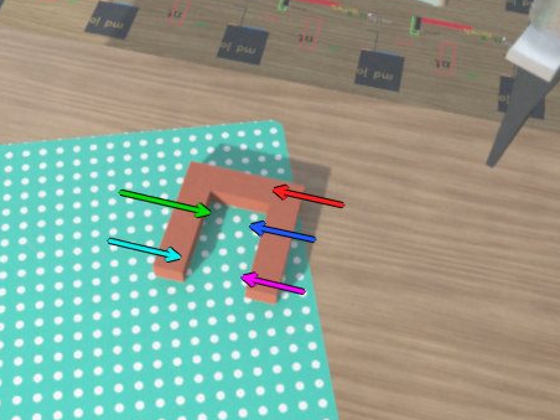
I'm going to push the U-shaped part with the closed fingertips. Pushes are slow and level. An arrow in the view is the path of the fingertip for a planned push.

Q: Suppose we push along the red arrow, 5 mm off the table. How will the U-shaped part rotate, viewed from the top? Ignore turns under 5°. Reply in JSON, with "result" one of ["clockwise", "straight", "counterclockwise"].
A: {"result": "counterclockwise"}
